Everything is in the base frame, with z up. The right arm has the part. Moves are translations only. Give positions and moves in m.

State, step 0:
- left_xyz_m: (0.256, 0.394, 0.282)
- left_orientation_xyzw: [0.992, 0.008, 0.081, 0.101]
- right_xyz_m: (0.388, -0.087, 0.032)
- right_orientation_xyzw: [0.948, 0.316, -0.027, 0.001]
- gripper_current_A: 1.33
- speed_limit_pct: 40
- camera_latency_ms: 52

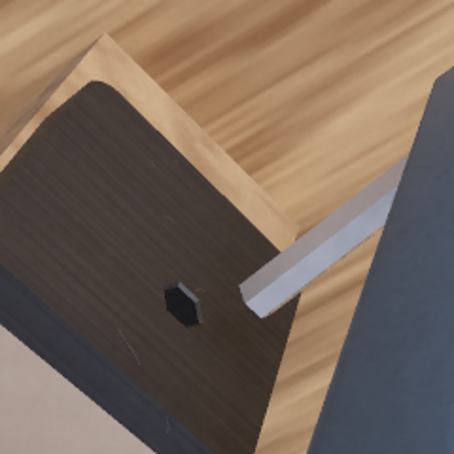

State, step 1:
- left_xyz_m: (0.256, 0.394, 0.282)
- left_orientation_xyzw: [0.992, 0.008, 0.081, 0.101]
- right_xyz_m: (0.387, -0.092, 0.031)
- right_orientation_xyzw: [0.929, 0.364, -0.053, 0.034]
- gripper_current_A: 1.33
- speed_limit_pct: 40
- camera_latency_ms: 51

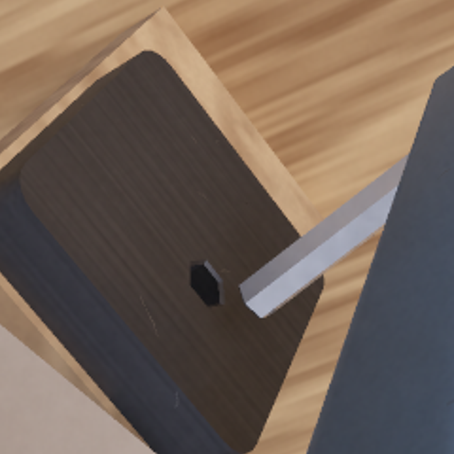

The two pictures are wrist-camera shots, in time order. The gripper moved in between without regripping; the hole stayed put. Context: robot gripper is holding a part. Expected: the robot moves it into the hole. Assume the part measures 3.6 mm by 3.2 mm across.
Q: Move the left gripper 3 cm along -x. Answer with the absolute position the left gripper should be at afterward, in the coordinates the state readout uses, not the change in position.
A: (0.226, 0.394, 0.282)
